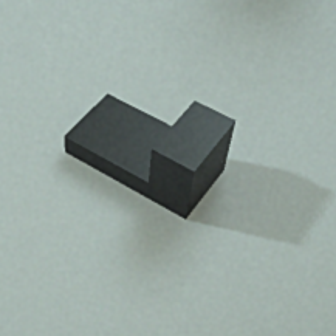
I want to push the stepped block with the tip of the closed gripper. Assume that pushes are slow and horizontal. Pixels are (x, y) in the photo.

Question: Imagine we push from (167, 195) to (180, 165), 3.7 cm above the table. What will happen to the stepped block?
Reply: It slides, and turns counterclockwise by about 10° (seen from above).
